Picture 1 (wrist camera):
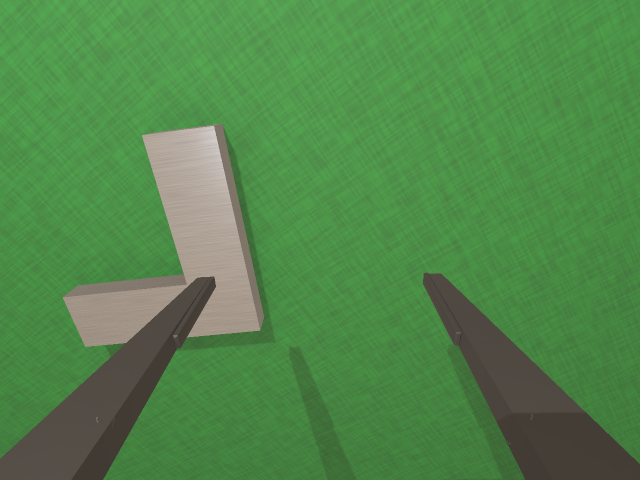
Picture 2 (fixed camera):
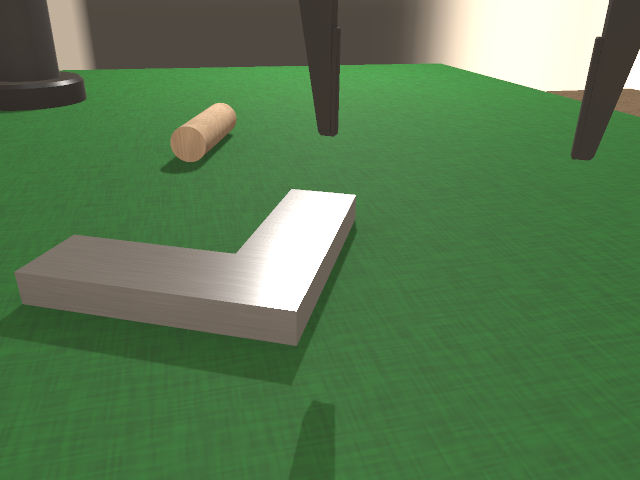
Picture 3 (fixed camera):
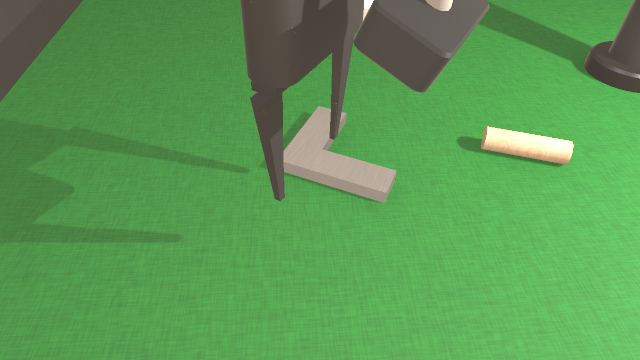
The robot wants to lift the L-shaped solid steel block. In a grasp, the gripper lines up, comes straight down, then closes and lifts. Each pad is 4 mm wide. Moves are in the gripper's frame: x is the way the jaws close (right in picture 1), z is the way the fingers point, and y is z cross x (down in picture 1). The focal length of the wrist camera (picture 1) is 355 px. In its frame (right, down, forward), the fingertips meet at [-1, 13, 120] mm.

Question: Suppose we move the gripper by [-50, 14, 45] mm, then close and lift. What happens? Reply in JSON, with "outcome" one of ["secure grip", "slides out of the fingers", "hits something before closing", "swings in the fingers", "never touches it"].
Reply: {"outcome": "secure grip"}
